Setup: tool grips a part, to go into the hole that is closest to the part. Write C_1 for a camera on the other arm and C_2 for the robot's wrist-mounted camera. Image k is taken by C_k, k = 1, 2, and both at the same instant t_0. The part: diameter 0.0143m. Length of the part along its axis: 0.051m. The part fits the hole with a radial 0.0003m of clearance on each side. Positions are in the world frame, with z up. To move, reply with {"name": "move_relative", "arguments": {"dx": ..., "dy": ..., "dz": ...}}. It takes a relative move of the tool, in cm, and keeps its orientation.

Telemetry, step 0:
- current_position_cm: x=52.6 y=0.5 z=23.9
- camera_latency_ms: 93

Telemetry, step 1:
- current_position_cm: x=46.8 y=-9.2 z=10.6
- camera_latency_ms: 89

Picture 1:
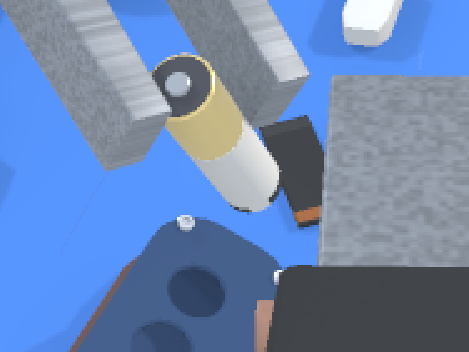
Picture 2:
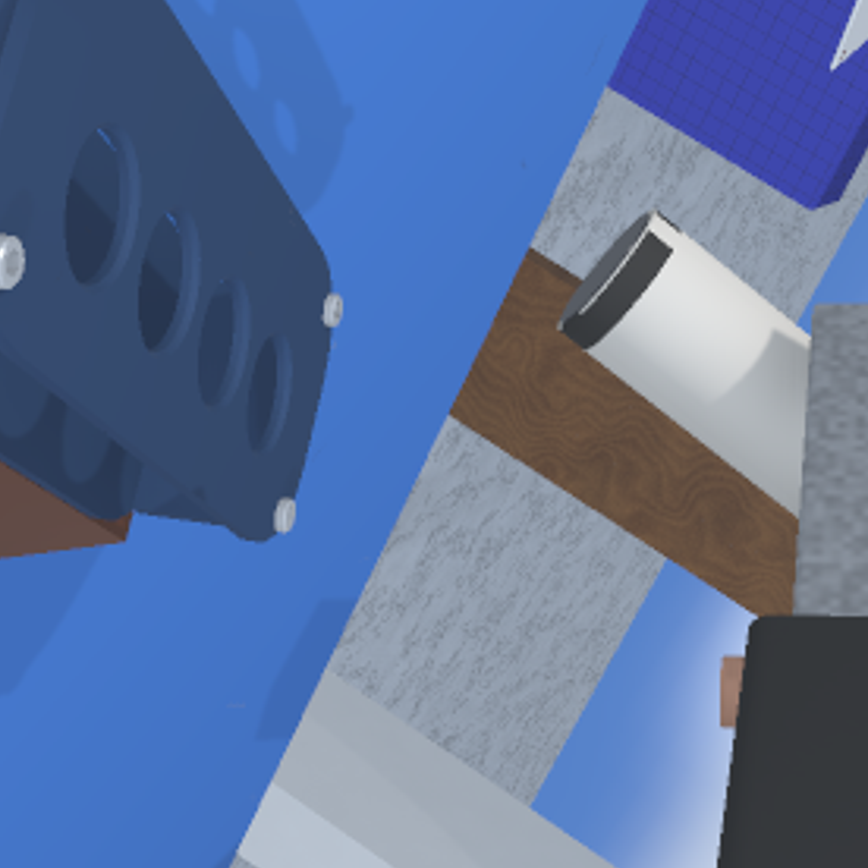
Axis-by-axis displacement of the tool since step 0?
x=-5.8 y=-9.7 z=-13.3

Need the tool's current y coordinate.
-9.2
